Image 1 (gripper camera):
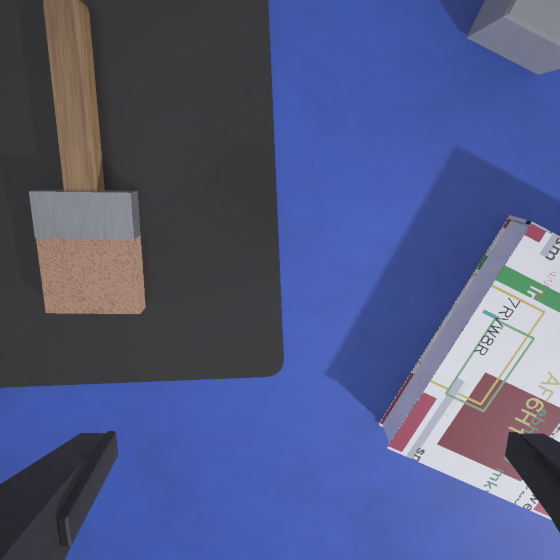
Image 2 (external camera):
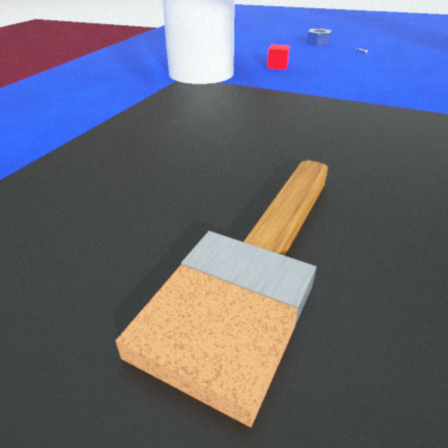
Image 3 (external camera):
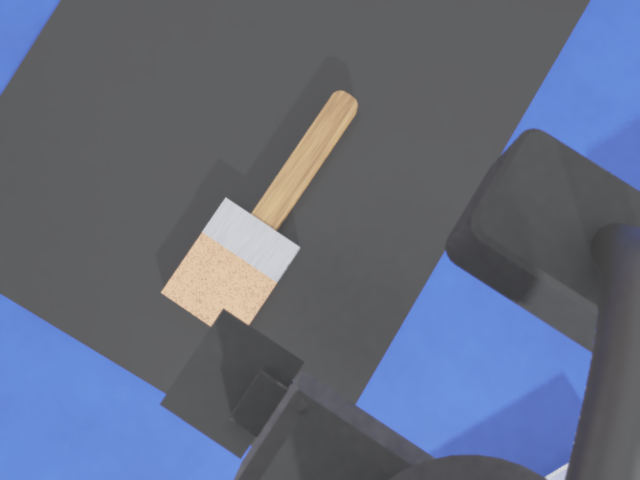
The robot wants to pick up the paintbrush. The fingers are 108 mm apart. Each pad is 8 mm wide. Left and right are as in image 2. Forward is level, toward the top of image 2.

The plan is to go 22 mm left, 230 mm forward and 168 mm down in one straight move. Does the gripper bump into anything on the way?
Yes
